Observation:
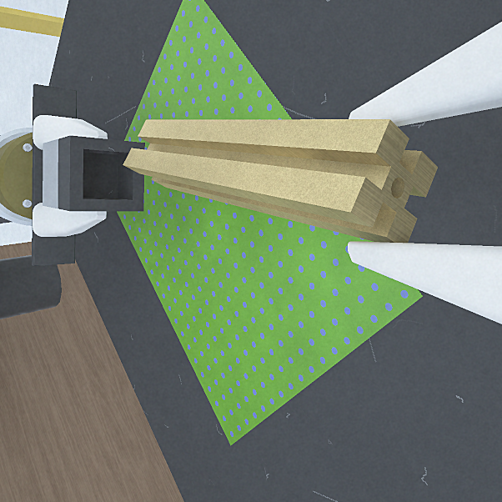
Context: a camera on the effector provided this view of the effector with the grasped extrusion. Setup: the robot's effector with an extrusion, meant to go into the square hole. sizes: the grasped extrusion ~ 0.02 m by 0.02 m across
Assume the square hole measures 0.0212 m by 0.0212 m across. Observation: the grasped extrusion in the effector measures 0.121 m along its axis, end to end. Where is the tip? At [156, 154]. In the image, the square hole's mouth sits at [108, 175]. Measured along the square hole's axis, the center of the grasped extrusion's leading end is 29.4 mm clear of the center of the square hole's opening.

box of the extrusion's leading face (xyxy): [122, 119, 187, 187]
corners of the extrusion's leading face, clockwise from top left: [146, 119], [187, 145], [166, 187], [122, 164]
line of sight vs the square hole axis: 17°
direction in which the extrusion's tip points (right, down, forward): [-0.64, -0.16, 0.75]
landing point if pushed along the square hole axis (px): [130, 157]
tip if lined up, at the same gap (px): [133, 174]
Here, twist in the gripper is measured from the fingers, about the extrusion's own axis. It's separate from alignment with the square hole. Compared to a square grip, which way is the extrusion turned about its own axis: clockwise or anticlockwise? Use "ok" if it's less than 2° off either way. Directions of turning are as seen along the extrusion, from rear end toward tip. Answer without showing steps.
clockwise
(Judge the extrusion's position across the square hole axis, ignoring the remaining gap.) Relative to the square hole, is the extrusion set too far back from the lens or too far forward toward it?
Too far back from the lens, 10 mm.
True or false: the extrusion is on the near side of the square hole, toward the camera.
False
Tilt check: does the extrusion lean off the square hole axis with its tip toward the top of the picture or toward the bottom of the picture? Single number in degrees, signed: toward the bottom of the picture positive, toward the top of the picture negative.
-6
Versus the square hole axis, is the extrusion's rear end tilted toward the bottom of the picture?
yes
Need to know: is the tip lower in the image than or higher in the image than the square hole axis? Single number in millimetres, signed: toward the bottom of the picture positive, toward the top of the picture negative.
-7
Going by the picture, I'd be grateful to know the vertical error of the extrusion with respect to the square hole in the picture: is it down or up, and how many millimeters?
Up, 7 mm
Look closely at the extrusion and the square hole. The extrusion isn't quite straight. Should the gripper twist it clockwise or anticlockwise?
anticlockwise
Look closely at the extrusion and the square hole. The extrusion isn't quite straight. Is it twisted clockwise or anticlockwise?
clockwise
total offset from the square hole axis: 13 mm
